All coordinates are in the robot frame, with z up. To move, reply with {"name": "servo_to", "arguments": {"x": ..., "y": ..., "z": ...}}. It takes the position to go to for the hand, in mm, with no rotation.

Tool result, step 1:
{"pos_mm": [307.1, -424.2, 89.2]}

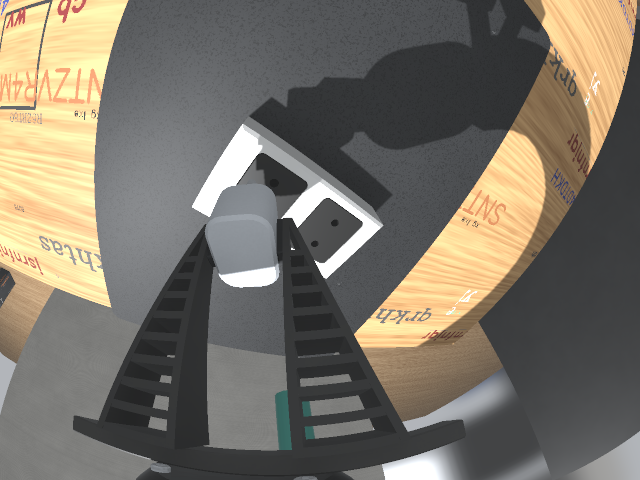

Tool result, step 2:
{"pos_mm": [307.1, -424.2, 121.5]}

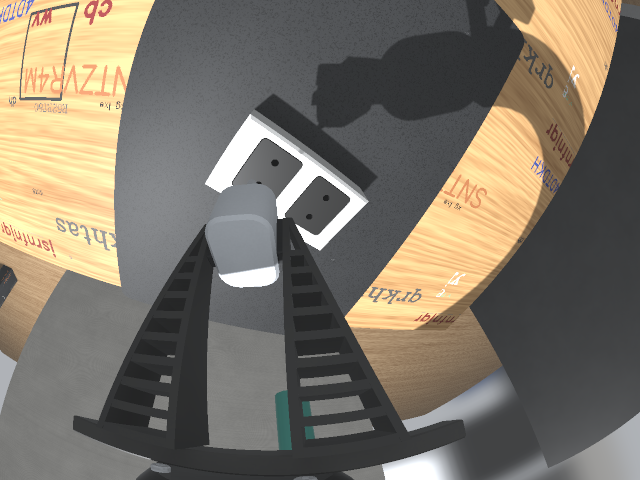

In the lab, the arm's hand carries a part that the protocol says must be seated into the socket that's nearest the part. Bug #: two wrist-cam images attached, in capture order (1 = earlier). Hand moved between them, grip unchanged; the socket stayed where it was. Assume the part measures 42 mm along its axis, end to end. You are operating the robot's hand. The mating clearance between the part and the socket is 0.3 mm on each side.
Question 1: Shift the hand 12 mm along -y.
{"name": "servo_to", "arguments": {"x": 307.1, "y": -436.2, "z": 121.5}}
